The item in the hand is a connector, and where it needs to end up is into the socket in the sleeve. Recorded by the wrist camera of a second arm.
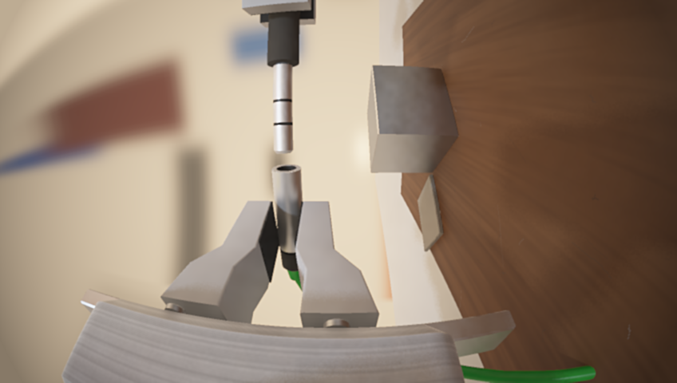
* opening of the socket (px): (286, 168)
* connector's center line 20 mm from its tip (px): (282, 92)
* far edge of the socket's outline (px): (286, 165)
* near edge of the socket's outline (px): (286, 171)
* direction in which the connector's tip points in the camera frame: [0.01, 0.98, 0.18]
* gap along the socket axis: 5.9 mm
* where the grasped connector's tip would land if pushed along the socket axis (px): (284, 170)

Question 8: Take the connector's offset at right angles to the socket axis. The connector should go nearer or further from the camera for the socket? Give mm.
Further, 2.5 mm.

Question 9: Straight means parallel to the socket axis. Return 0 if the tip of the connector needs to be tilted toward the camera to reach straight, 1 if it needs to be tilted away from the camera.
1

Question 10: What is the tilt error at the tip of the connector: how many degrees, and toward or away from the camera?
11° toward the camera

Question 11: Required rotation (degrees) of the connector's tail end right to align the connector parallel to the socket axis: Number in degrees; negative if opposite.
-1

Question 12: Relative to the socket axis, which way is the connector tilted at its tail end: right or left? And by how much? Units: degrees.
1 degree right
